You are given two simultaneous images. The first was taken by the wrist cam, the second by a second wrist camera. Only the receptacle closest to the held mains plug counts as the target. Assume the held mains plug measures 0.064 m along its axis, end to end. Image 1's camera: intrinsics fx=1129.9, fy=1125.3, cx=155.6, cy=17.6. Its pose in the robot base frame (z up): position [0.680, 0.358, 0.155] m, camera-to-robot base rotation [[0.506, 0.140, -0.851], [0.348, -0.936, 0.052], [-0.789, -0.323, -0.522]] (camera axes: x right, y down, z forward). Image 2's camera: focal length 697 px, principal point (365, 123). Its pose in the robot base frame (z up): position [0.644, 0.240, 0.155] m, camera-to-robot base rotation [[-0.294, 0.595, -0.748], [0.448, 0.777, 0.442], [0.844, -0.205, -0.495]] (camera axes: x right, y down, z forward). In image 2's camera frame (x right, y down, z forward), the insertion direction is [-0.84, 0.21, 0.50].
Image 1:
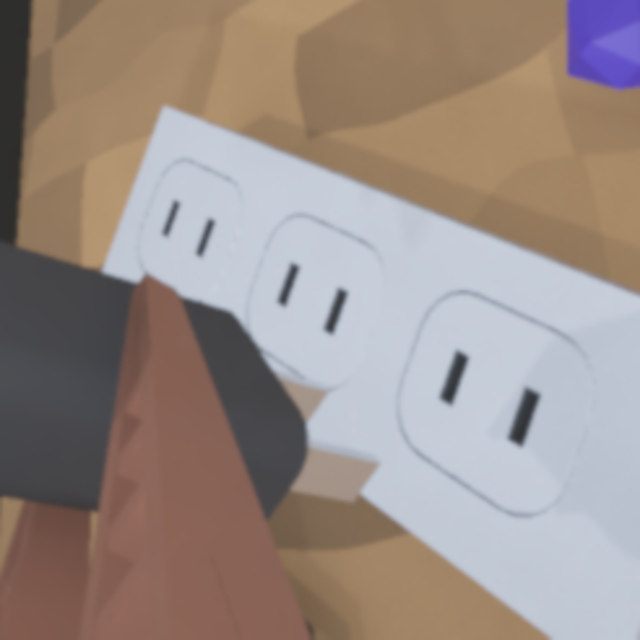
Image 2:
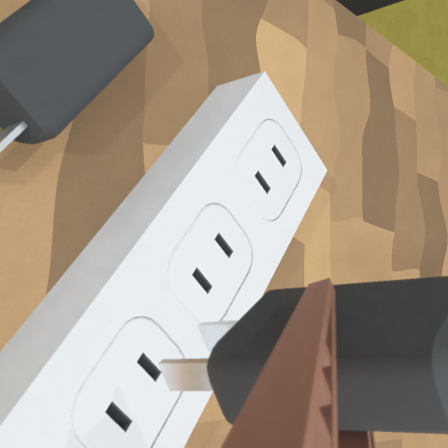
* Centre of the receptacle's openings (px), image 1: (487, 396)
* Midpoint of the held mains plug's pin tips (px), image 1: (340, 441)
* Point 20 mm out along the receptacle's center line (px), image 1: (388, 373)
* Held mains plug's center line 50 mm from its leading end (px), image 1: (9, 363)
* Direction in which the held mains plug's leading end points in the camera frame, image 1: [0.78, 0.36, 0.52]
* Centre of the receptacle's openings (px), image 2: (134, 391)
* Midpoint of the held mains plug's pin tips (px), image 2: (185, 355)
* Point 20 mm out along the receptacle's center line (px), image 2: (198, 389)
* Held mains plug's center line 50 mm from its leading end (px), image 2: (401, 350)
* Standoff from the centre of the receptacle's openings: 23.1 mm
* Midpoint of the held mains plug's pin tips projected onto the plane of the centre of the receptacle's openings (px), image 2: (110, 359)
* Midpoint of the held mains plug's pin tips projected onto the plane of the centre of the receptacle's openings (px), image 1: (457, 462)
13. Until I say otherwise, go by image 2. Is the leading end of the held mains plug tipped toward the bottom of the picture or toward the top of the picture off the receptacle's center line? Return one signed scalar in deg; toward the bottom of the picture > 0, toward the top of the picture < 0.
-1
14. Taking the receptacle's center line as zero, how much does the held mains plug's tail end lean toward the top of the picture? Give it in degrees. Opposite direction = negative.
-1
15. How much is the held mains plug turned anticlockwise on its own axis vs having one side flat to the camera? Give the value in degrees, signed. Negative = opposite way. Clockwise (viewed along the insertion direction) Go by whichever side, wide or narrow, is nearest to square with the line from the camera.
35
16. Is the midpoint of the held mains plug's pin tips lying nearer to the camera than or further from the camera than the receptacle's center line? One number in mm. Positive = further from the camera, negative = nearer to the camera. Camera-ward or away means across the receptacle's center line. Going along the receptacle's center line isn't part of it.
-7.4
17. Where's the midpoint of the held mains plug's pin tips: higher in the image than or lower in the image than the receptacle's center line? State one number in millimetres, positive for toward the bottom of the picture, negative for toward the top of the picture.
-6.9
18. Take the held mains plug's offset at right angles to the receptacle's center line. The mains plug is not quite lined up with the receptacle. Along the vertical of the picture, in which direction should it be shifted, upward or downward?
Downward
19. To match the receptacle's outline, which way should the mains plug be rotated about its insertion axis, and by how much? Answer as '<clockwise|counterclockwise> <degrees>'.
counterclockwise 18
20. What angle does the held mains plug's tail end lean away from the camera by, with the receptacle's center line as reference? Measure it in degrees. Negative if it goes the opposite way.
2
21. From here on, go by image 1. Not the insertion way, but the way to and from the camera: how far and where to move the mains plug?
3.8 mm closer to the camera
